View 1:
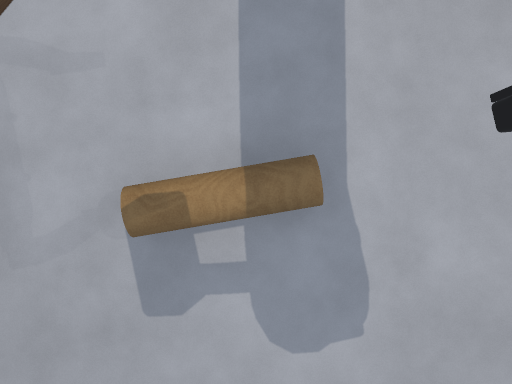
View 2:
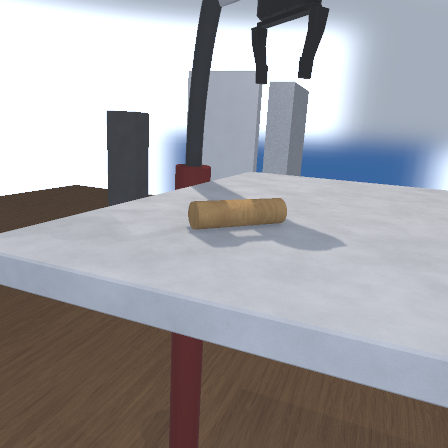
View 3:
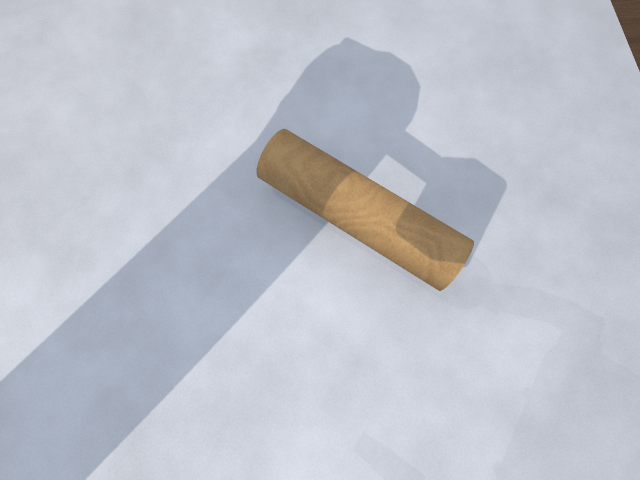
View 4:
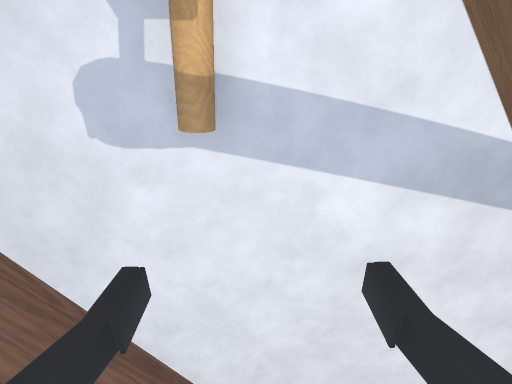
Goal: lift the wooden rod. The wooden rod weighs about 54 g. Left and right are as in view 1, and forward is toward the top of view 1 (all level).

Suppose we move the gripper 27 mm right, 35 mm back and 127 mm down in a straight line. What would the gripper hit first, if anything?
Nothing
